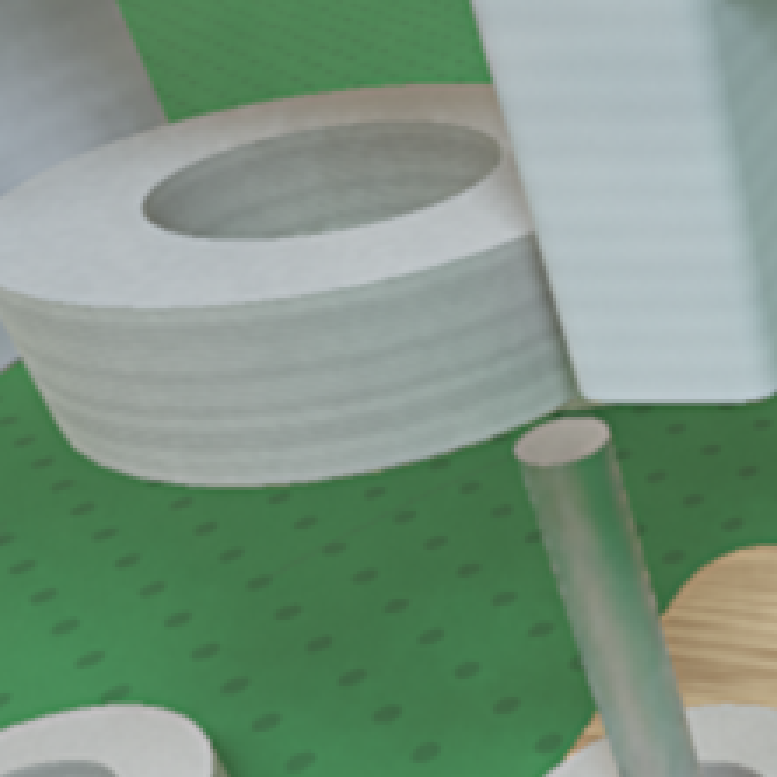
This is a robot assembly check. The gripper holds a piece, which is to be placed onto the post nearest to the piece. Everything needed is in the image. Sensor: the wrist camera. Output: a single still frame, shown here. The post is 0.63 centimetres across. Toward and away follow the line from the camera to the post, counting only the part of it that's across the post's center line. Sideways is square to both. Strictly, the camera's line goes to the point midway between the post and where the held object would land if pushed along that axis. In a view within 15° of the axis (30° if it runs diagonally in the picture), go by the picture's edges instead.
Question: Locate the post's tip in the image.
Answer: (562, 440)

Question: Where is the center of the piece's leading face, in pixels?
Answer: (389, 334)

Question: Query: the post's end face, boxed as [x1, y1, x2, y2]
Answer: [515, 417, 608, 464]

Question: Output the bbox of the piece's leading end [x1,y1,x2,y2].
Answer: [62, 225, 667, 489]

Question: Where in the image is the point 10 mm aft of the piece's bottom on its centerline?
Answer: (334, 182)

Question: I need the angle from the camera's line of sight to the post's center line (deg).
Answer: 60°

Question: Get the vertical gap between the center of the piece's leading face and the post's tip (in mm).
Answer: 12.0 mm

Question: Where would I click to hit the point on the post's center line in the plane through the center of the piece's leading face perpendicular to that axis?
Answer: (517, 289)

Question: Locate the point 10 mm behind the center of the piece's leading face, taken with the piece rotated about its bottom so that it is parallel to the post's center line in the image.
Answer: (333, 181)

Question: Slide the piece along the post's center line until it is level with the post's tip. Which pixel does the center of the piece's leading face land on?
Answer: (446, 491)

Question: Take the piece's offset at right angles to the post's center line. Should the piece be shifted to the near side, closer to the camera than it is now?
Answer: No

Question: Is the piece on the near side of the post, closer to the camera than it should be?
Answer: Yes
